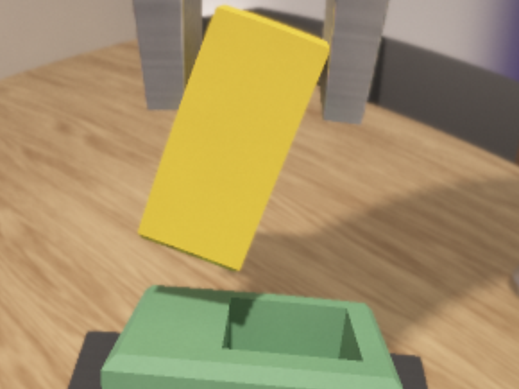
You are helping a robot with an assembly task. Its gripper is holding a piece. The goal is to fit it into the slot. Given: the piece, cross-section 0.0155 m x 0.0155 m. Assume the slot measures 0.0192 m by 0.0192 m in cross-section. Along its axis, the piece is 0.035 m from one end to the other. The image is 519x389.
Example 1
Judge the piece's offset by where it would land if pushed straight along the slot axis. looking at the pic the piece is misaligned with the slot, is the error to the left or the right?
to the left
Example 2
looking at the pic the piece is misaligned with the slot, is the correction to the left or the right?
to the right
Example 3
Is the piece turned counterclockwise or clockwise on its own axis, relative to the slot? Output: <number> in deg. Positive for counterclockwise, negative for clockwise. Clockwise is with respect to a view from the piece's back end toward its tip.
-1
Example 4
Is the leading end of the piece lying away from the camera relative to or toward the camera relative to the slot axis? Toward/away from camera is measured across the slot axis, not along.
away
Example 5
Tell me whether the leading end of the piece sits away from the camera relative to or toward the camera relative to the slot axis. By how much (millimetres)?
7.5 mm away
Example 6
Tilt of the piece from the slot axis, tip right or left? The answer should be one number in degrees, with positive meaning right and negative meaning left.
-17
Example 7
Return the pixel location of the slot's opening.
(291, 325)
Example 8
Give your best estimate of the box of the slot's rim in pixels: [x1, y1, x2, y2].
[221, 297, 363, 361]
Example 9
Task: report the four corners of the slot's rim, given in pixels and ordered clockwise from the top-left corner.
(230, 297), (346, 308), (363, 361), (221, 348)
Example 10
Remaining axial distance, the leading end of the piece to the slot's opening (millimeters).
9.8 mm
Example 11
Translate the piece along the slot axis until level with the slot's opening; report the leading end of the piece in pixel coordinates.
(192, 299)
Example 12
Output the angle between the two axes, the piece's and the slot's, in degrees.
17
